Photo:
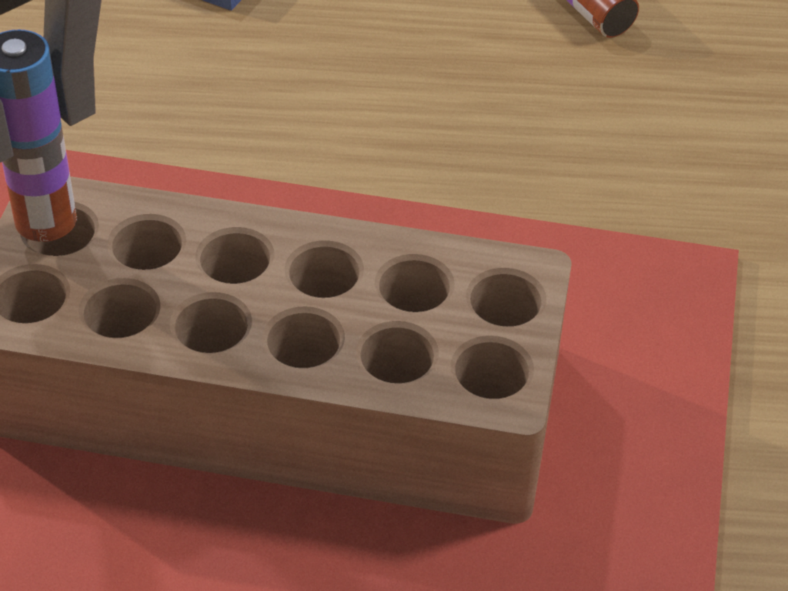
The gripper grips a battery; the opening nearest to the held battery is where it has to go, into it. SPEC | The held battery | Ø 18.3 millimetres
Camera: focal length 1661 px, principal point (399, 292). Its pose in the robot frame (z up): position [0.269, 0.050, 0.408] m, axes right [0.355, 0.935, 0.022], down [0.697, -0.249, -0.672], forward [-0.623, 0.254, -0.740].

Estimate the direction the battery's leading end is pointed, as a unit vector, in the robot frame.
[0.01, -0.01, -1.00]

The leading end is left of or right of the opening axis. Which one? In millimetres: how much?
3.5 mm left

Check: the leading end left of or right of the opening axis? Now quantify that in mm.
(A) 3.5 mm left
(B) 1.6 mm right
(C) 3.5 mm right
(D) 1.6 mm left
A

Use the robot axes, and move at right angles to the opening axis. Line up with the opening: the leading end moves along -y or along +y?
+y

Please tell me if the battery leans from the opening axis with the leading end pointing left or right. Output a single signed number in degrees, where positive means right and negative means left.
-0.4

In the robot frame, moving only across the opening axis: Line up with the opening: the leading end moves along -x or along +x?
-x

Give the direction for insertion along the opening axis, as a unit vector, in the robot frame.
[0.00, 0.00, -1.00]

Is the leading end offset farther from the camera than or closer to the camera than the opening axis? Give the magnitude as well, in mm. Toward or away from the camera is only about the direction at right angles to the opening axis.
3.6 mm closer

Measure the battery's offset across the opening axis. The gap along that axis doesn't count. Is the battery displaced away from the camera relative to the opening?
No

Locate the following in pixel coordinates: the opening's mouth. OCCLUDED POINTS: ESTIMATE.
(59, 228)

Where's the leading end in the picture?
(45, 220)

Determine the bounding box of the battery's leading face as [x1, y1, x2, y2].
[14, 199, 76, 242]

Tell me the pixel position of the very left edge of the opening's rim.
(24, 234)

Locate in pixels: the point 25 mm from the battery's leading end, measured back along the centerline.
(34, 158)

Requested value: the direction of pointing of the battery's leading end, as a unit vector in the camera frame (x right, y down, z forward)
[-0.03, 0.68, 0.73]

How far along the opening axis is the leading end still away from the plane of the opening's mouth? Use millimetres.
7.5 mm

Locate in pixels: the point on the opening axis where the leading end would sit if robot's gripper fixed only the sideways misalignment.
(56, 210)

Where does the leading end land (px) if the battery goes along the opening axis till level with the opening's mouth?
(49, 238)
